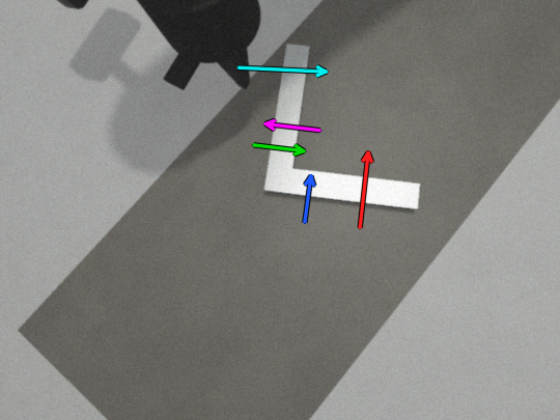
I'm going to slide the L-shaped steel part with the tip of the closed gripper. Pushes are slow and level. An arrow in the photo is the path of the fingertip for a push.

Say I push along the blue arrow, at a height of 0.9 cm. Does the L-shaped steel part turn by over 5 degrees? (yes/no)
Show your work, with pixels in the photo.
The push goes from (304, 221) to (310, 176).
In the photo, it goes mostly up.
The center of mass is at (317, 149).
The push's line passes through the center of mass.
Pushing up, through the center of mass, slides it with almost no turn.
Answer: no
